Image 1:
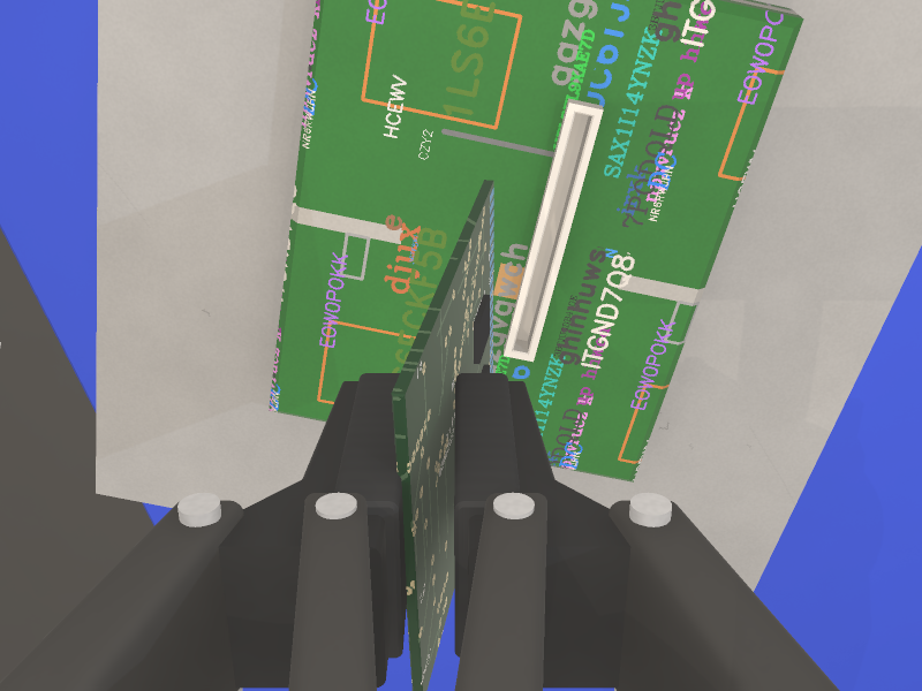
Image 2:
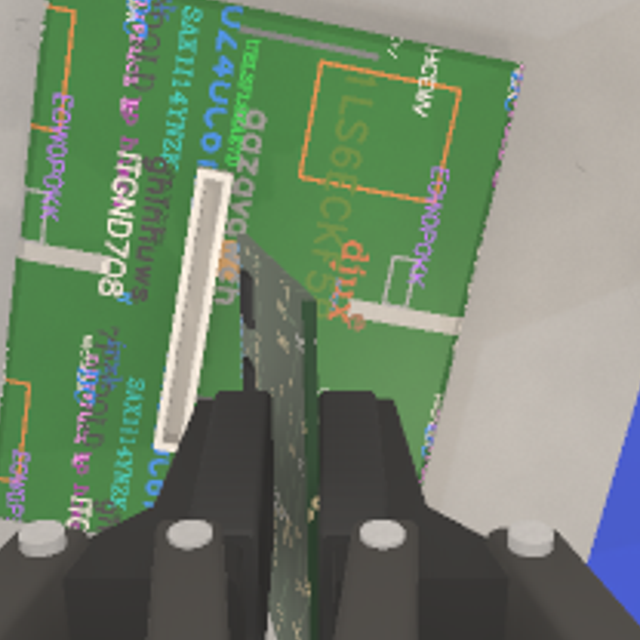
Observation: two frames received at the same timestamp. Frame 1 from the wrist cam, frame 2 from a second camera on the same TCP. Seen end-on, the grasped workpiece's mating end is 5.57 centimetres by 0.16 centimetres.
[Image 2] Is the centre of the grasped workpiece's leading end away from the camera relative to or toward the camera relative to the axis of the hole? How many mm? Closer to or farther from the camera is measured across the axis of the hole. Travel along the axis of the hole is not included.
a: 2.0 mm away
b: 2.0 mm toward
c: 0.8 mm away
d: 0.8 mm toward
c

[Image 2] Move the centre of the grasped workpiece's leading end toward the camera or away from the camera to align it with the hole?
toward

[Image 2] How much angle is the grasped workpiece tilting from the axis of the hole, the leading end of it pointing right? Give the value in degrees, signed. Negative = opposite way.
-7

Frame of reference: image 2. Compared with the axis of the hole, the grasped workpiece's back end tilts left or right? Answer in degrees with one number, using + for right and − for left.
7

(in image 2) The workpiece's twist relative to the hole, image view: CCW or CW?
CCW

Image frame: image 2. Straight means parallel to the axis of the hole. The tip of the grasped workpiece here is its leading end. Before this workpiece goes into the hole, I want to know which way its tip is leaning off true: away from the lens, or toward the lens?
Away from the lens

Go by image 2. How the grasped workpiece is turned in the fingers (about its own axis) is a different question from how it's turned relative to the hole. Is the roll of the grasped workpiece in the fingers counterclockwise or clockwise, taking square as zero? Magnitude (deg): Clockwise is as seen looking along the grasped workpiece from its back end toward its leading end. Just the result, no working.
counterclockwise, 1°

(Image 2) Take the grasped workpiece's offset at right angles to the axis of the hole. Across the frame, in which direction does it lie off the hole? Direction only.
right

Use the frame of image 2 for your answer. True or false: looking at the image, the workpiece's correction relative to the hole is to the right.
False

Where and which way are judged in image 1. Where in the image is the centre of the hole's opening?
[549, 241]

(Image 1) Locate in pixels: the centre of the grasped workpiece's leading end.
[489, 323]

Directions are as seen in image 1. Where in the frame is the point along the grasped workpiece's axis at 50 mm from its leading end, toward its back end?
[426, 516]

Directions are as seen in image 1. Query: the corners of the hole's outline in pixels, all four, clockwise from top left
[575, 113], [592, 116], [527, 353], [513, 350]

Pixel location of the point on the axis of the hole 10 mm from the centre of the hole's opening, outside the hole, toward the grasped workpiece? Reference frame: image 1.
[551, 261]

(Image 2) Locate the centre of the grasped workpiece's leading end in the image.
[247, 397]

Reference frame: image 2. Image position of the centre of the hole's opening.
[191, 317]

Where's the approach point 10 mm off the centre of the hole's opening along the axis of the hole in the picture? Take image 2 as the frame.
[188, 330]

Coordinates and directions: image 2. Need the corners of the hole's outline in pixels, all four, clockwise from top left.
[205, 179], [222, 182], [178, 445], [162, 442]

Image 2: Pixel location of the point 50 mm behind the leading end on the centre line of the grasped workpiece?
[299, 506]

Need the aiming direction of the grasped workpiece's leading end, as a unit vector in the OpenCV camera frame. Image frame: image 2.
[-0.20, -0.24, 0.95]

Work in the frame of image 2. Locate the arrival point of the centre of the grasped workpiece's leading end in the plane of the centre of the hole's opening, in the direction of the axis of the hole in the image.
[249, 328]

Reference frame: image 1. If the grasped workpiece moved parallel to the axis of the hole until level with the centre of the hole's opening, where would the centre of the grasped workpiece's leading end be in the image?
[495, 229]
